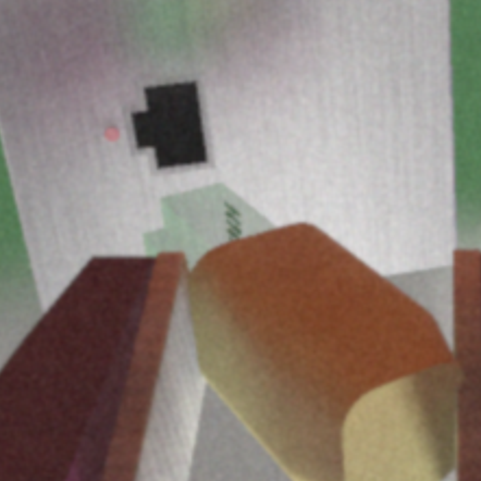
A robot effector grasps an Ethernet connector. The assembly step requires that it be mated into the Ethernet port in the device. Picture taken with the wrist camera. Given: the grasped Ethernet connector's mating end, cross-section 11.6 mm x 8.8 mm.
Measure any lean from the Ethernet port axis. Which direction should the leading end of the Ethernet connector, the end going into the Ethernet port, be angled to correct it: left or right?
right
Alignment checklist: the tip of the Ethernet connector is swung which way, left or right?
left
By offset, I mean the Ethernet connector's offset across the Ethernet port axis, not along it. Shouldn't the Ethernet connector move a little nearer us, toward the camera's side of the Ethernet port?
No
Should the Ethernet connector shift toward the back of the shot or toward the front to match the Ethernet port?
Toward the back
